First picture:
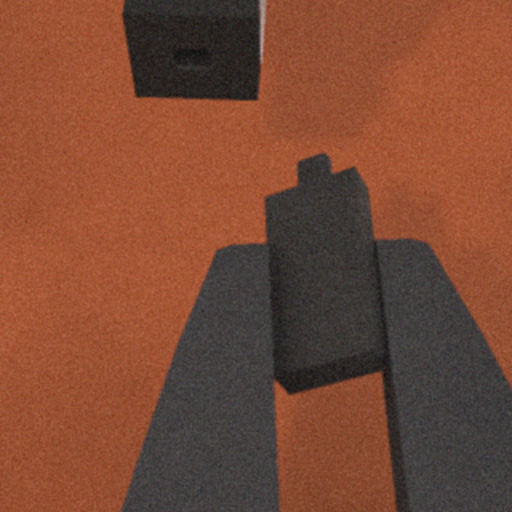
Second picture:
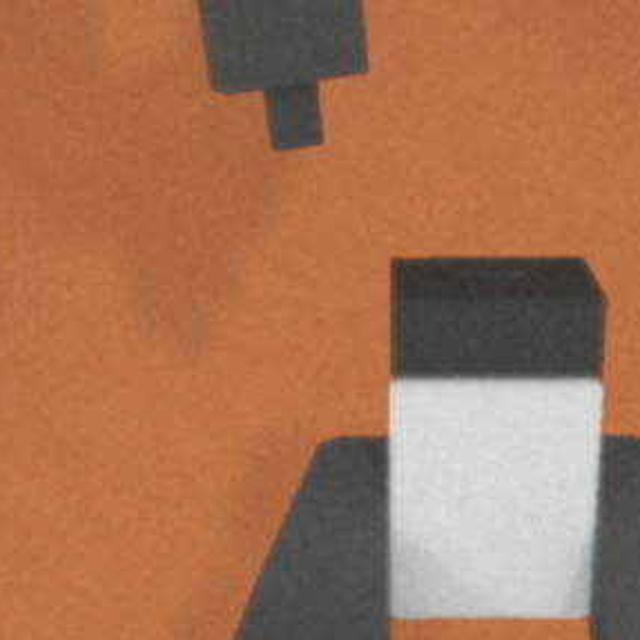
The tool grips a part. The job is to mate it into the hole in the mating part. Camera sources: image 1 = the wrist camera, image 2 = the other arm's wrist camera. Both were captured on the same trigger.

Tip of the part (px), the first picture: x=313, y=161
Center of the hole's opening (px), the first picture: x=192, y=59
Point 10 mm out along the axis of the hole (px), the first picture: x=183, y=126
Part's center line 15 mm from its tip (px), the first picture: x=322, y=269
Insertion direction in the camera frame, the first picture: [0.07, -0.84, 0.54]
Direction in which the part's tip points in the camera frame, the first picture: [-0.02, -0.82, 0.57]
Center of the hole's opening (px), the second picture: x=492, y=276
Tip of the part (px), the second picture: x=297, y=146
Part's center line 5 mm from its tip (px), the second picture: x=289, y=75
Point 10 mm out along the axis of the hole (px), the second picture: x=496, y=129
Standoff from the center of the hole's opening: 7.8 mm
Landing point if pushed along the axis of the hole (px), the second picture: x=300, y=253
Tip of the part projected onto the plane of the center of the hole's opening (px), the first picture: x=315, y=110

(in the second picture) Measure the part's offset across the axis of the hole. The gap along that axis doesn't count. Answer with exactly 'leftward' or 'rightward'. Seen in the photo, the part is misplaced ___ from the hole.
leftward

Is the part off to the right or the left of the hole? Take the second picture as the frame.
It's off to the left.

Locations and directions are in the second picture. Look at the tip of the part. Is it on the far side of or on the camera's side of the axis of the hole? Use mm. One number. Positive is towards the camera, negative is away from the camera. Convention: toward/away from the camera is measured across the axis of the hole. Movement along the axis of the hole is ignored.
-7.4

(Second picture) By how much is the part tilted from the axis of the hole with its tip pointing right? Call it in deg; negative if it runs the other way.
+5.1

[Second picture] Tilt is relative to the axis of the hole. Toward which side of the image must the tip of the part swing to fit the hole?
Left

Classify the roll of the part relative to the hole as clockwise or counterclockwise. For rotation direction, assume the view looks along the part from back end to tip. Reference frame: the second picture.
Counterclockwise

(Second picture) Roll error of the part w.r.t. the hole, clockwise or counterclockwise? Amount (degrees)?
25.0° counterclockwise

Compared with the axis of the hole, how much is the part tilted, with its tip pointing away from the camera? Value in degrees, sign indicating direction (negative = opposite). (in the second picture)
+1.8

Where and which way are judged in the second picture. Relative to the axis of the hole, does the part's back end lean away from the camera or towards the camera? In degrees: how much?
1.8° towards

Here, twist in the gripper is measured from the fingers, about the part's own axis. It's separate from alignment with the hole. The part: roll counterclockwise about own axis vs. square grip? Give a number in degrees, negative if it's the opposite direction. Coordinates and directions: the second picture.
+25.0
